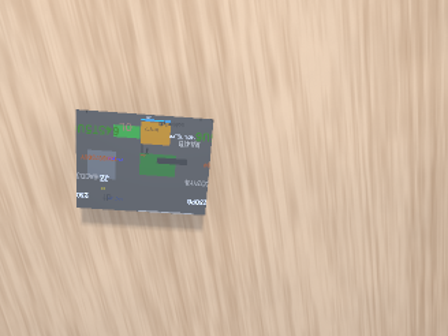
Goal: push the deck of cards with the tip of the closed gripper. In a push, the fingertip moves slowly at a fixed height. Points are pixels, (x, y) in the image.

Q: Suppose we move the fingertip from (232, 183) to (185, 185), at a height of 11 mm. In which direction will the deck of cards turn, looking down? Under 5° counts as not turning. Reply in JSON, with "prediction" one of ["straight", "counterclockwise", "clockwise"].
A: {"prediction": "clockwise"}
